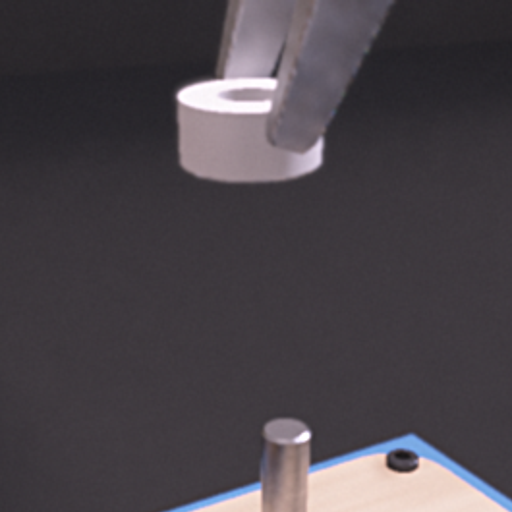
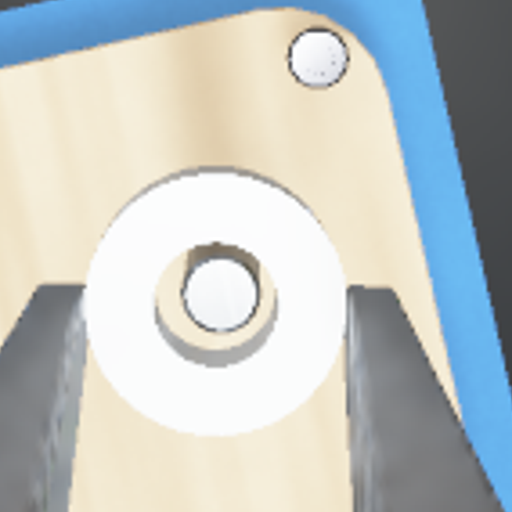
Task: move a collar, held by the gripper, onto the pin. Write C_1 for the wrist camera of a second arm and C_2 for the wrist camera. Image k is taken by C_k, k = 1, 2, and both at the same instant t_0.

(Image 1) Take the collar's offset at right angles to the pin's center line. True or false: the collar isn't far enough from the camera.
True
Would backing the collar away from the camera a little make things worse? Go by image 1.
No
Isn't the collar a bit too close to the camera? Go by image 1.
Yes
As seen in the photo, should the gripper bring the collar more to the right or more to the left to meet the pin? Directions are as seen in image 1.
It should bring it more to the right.
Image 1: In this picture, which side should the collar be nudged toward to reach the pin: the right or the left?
It should be nudged toward the right.
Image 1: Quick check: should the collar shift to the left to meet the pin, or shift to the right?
It should shift to the right.
